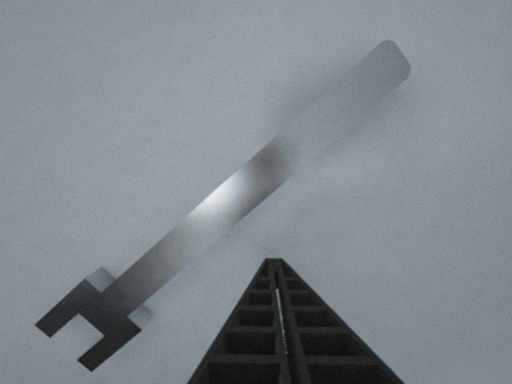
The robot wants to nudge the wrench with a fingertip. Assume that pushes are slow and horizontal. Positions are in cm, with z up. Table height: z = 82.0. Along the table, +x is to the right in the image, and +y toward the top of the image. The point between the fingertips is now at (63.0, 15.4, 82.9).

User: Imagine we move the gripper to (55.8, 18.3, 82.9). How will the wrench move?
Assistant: It slides along with almost no turn.
